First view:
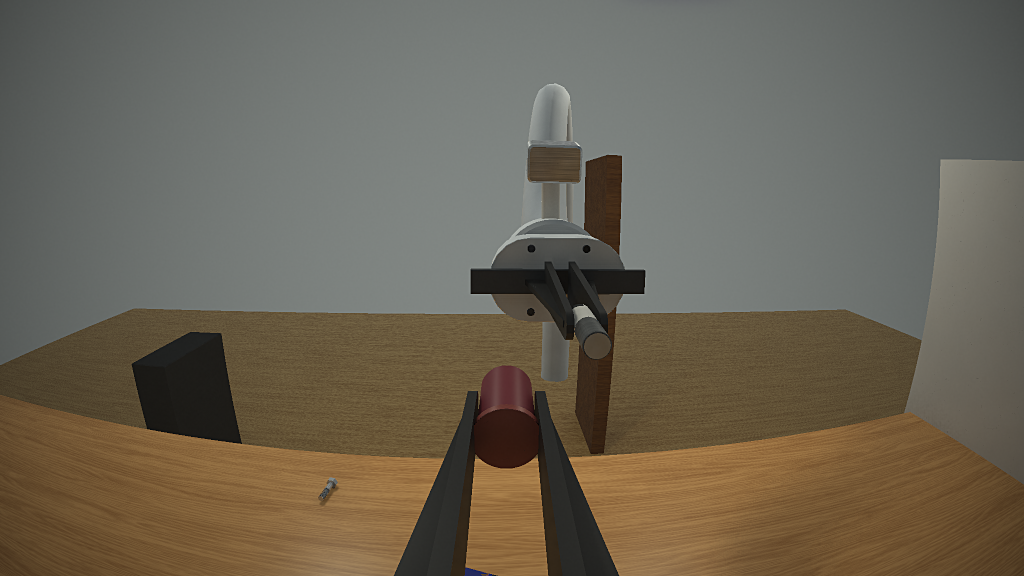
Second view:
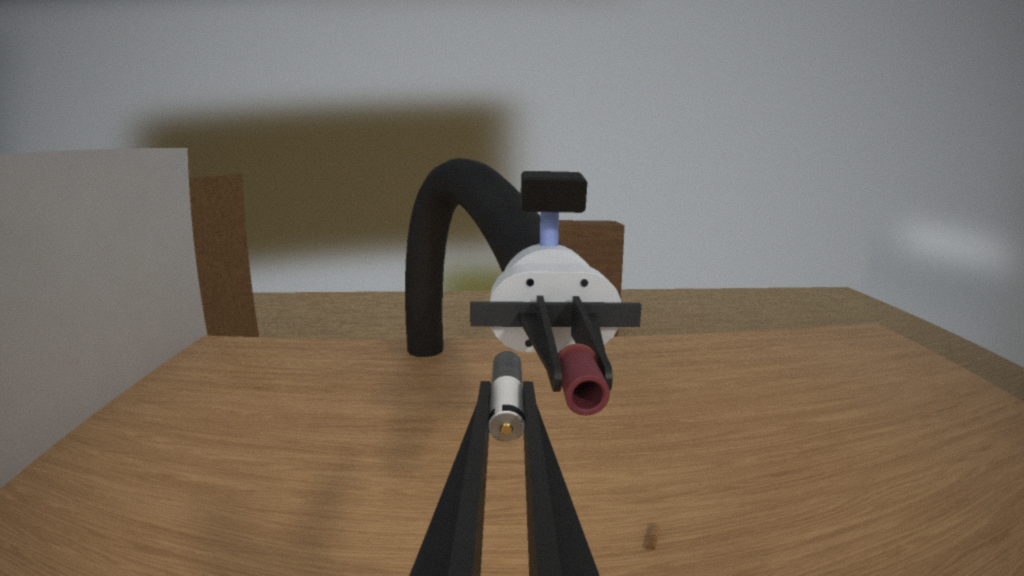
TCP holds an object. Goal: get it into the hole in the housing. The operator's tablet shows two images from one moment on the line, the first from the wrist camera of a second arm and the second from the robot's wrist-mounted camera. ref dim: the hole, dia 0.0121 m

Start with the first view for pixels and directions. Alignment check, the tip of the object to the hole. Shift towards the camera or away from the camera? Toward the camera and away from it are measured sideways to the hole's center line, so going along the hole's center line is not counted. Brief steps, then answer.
The first view: leading end at (597, 346), hole at (506, 387)
The second view: leading end at (507, 363), hole at (588, 396)
Let g be the gap along the axis, d the offset away from the first view's camera, and s the offset to the right in the first view
s ≈ 34.0 mm
In the first view it looks 14.0 mm out along the axis: 0.44 g - 0.87 d + 0.21 s = 14.0
In the second view it looks -21.8 mm out along the axis: 0.45 g + 0.72 d - 0.53 s = -21.8
Solving: g = 2.3 mm, d = -6.7 mm
So: away
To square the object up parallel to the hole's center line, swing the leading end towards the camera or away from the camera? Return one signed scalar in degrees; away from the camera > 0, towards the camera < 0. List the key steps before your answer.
Leading end at (597, 346)
30 mm back along its center line: (584, 323)
If it were straight, that would be at (584, 319)
The difference has a component of 4.2 px away from the camera
At about 2.31 px/mm, that's 4.2 / 2.31 = 1.8 mm
Its rear end leans asin(1.8 / 30) = 3° that way, so its leading end points towards the camera
So: 3
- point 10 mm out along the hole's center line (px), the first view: (506, 375)
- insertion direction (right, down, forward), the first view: [0.00, 0.25, -0.97]
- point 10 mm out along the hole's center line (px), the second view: (592, 407)
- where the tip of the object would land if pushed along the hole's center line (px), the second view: (507, 361)
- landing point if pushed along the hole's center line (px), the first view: (598, 348)
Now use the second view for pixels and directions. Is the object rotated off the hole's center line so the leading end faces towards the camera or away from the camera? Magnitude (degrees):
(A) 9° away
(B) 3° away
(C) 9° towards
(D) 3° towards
D
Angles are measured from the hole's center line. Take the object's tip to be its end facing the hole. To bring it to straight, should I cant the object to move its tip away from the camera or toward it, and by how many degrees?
Tip away from the camera, 3°
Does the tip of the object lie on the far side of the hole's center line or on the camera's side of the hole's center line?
camera's side
